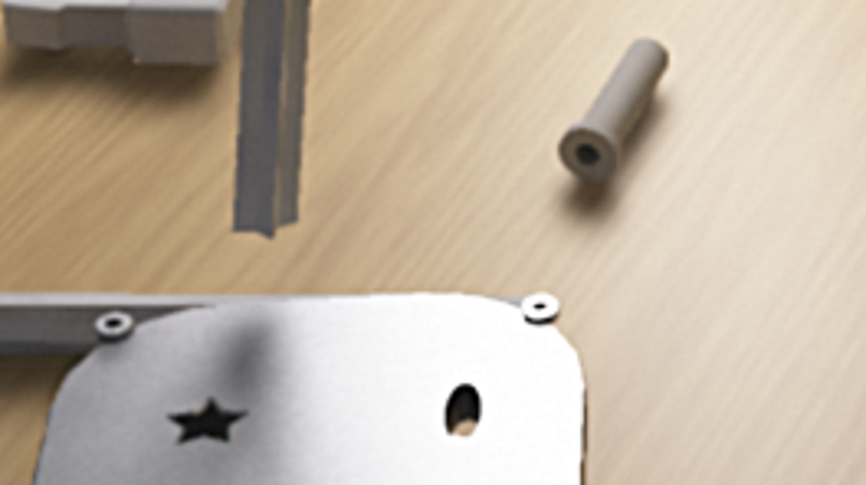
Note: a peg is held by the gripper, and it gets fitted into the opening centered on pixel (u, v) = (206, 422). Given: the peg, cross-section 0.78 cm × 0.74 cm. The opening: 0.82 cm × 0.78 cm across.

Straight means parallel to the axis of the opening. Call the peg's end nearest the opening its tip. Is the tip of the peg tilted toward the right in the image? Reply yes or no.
no

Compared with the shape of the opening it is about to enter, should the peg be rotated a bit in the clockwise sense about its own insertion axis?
No

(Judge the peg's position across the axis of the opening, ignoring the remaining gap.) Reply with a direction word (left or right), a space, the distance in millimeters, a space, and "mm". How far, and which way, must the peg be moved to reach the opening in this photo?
left 8 mm

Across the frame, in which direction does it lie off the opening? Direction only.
right

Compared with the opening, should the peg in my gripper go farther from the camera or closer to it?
It should go closer to the camera.

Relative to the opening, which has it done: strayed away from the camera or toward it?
away
